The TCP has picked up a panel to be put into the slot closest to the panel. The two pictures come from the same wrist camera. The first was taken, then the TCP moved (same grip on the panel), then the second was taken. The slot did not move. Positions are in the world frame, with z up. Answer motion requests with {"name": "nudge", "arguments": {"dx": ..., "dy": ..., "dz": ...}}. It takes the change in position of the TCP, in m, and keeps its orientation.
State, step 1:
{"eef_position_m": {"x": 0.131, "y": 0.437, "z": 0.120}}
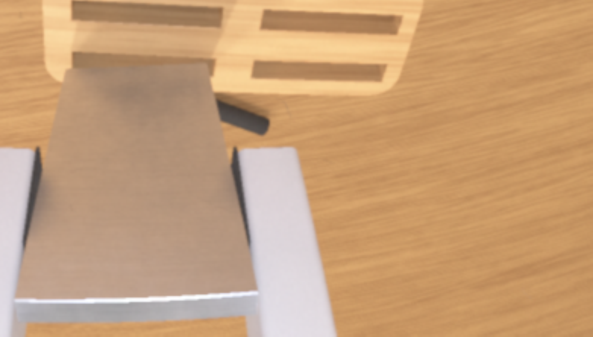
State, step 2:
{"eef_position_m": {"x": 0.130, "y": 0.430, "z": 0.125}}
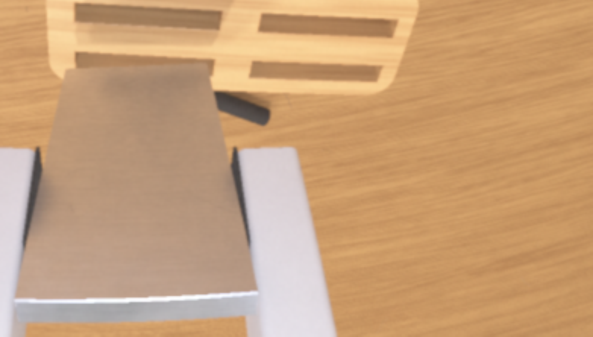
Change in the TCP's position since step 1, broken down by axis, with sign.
{"x": -0.001, "y": -0.007, "z": 0.005}
